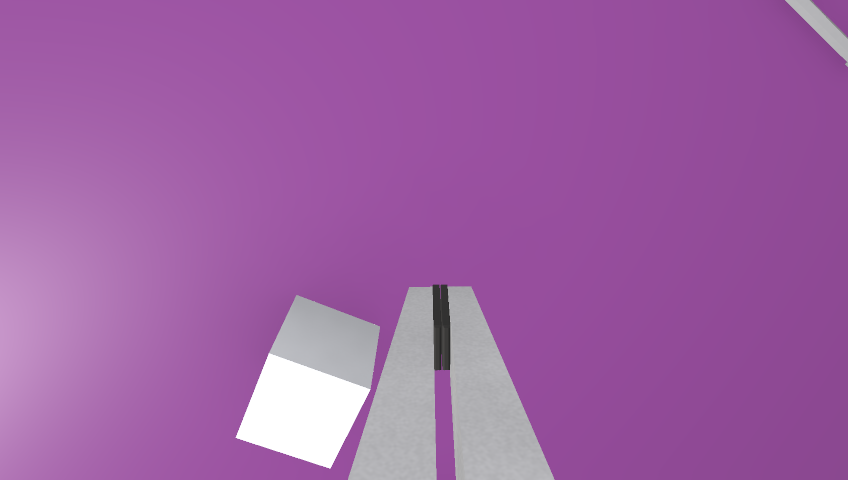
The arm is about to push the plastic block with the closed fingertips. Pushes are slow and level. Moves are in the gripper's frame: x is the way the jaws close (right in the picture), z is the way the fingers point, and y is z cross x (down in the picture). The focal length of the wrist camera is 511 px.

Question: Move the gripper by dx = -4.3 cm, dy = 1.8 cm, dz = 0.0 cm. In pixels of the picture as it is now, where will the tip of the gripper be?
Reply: (282, 361)

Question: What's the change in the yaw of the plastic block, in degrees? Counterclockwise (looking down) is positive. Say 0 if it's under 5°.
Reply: 26

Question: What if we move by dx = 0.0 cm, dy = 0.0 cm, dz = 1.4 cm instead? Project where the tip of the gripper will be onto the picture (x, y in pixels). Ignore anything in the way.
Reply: (438, 278)

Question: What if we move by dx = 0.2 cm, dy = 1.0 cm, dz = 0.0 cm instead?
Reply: (445, 337)

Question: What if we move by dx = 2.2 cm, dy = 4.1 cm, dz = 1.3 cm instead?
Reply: (509, 396)
